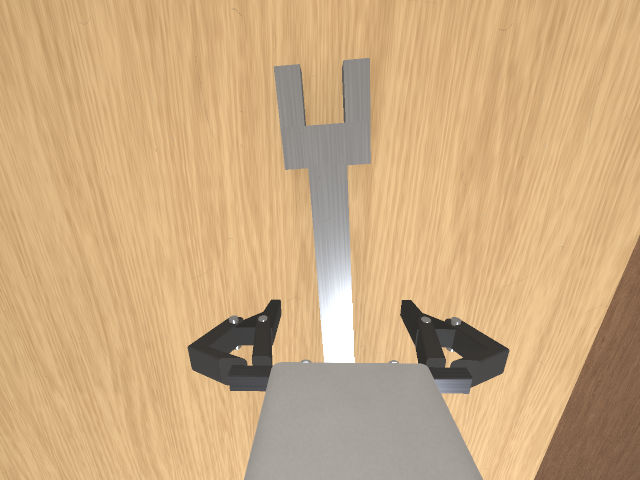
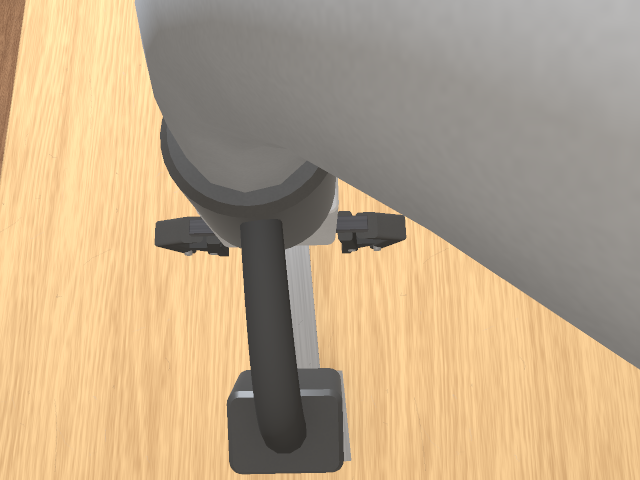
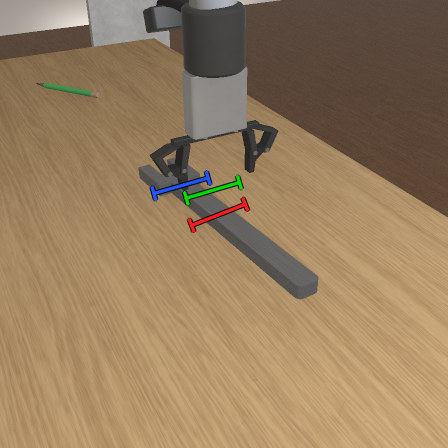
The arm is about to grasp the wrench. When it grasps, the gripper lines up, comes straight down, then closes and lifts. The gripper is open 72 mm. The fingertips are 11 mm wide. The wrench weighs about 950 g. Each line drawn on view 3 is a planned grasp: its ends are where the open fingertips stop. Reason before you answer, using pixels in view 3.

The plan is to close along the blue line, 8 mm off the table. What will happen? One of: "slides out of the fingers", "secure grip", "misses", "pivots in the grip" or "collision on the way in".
Open fingertips: (153, 193) and (208, 178)
Way in: clear.
The fingers overlap it by 7 mm from their tips.
Width at the pads: 54 mm
Once gripped, the pads press on it head-on.
Weight: about 950 g
Center of mass: (214, 212), 77 mm horizontally from the middle of where it's gripped
That's more twist than the pads can resist.
Answer: pivots in the grip
